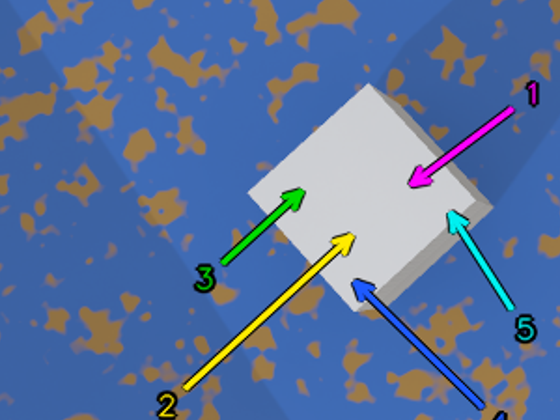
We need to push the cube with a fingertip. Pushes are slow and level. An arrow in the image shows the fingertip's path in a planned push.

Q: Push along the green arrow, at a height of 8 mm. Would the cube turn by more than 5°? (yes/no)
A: yes
